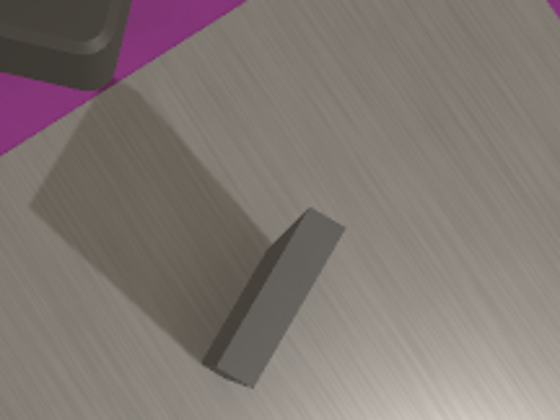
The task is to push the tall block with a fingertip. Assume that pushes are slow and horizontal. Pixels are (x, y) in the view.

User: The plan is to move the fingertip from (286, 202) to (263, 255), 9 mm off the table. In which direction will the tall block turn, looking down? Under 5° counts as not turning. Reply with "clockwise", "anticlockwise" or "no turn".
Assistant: no turn
